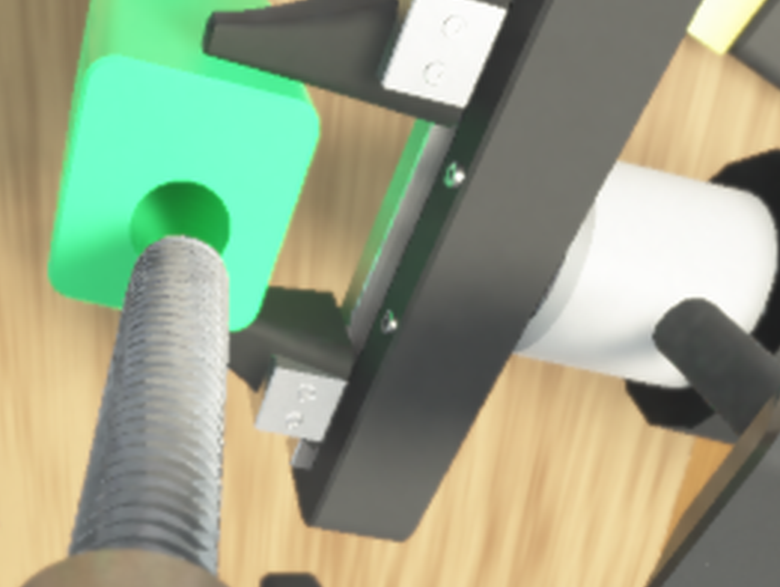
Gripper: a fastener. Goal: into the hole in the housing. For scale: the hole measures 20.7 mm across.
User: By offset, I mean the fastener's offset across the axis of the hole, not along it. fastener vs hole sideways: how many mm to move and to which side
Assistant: 0.9 mm, right

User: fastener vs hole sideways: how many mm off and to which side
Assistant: 0.9 mm, left

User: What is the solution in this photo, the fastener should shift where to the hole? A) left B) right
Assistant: B

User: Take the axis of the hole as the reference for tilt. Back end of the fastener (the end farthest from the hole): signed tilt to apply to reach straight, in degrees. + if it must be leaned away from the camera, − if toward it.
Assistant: 2.9°

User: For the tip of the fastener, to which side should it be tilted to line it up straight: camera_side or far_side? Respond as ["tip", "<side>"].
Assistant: ["tip", "camera_side"]

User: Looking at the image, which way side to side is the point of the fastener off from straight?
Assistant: Right

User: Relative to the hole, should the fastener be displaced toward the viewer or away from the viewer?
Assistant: Toward the viewer
